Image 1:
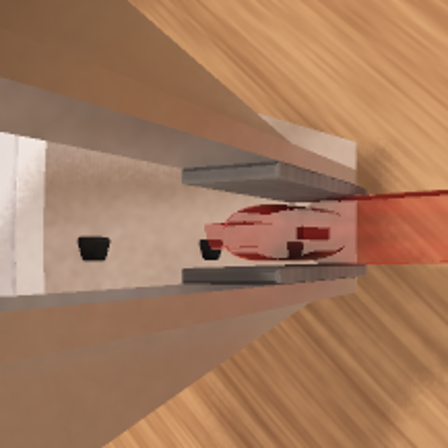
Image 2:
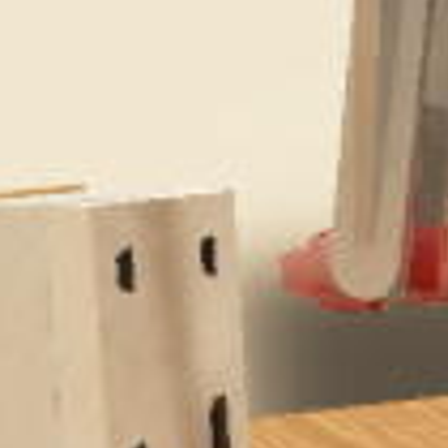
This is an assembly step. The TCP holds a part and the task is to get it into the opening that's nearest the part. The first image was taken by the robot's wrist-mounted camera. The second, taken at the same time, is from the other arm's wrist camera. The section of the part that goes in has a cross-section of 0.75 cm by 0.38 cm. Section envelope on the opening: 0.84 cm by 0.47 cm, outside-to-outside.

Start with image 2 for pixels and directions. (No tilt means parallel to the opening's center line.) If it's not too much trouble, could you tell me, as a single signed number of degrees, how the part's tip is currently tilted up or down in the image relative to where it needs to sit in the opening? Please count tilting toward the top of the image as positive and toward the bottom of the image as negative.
-2°
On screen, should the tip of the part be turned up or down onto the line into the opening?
up
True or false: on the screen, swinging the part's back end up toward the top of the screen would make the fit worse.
True
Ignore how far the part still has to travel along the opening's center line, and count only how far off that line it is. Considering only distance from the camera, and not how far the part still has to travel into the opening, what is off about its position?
It is too far from the camera
